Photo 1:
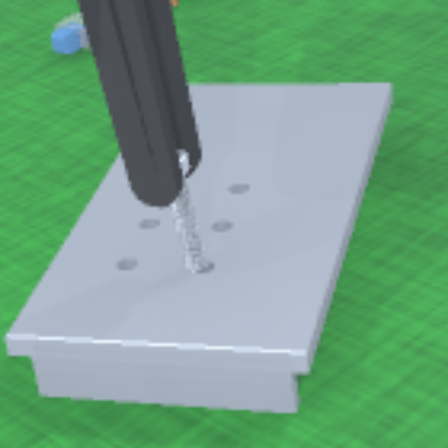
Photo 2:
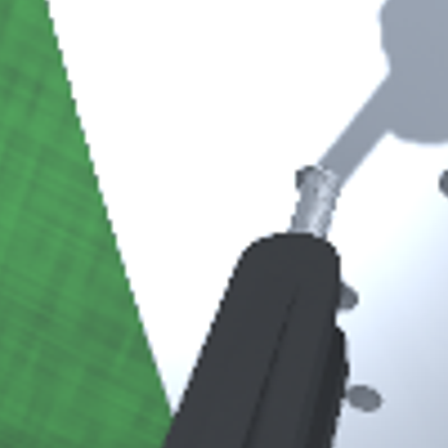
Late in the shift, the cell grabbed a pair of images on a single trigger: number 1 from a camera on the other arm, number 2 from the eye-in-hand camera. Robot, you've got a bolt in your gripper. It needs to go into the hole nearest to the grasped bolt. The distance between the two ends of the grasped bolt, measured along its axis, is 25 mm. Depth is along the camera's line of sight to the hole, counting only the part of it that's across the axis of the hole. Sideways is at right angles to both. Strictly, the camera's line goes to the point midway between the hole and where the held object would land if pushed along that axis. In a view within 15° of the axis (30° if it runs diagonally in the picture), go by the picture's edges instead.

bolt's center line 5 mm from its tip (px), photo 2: [314, 211]
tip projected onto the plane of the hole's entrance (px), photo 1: [196, 267]
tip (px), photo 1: [196, 266]
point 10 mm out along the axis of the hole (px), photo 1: [197, 222]
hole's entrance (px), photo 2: [313, 183]
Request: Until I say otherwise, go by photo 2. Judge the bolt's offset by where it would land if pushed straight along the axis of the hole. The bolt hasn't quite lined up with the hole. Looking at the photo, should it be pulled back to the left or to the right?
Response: It should be pulled back to the left.
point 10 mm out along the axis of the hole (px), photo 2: [287, 243]
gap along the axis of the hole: 0 mm
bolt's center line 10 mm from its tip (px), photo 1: [185, 222]
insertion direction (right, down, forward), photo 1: [0.14, 0.87, 0.47]
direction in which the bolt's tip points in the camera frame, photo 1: [0.22, 0.85, 0.48]
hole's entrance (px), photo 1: [203, 267]
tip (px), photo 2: [323, 183]
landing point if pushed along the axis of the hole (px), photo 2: [324, 181]
